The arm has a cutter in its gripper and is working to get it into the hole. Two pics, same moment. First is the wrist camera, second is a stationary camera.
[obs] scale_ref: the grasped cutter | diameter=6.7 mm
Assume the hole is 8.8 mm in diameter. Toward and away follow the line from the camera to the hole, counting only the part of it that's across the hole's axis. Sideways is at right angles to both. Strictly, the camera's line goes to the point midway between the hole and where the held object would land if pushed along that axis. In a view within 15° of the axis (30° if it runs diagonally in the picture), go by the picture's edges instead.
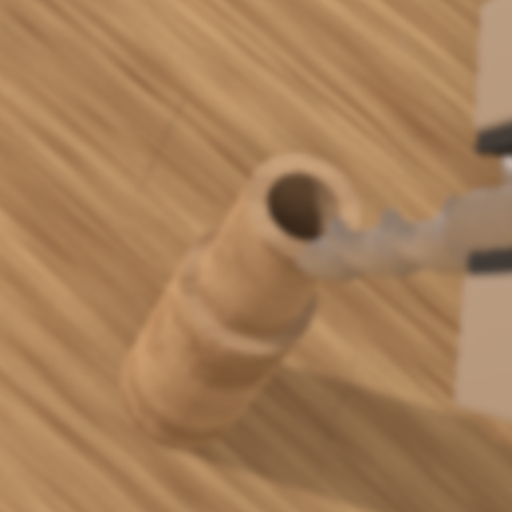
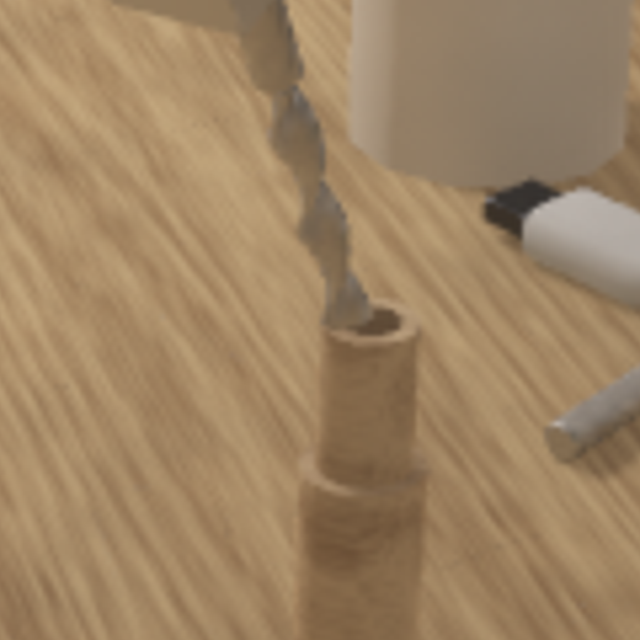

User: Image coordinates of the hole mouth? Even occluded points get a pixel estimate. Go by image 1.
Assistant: (303, 206)

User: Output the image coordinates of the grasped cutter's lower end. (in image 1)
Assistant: (323, 251)

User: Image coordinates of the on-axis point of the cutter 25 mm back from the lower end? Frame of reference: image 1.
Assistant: (400, 241)

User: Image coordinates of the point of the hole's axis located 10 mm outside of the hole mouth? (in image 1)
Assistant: (332, 163)

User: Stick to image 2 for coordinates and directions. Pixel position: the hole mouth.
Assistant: (370, 321)

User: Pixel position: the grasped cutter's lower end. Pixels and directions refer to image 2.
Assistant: (348, 319)

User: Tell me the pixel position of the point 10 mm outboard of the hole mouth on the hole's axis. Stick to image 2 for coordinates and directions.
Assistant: (374, 253)

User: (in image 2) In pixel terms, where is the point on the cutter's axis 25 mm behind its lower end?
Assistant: (310, 188)

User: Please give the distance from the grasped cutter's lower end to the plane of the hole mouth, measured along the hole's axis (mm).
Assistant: 4

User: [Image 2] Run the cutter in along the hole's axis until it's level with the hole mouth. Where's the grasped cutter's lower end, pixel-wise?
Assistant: (347, 343)

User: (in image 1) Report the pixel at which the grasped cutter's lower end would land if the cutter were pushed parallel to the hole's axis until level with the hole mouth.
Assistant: (313, 265)

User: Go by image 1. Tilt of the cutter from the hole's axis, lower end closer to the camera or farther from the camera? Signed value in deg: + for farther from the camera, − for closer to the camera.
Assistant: 21

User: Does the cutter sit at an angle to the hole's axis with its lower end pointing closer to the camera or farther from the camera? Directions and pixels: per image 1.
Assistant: Farther

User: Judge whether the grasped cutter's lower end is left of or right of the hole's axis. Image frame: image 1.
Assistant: Right

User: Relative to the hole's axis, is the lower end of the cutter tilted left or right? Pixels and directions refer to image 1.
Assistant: Left

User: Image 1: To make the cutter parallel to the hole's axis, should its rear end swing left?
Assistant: Yes

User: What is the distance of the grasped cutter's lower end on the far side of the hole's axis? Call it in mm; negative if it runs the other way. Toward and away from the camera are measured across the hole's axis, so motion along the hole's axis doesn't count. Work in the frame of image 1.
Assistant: -6

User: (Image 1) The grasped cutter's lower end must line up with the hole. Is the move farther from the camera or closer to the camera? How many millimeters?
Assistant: 6 mm farther

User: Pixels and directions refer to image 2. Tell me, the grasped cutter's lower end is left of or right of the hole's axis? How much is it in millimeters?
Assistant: 3 mm left

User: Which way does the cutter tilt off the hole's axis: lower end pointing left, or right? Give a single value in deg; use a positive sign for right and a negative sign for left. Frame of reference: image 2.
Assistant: 13

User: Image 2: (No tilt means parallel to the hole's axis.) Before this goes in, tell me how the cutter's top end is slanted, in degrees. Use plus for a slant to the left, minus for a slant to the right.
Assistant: +13°
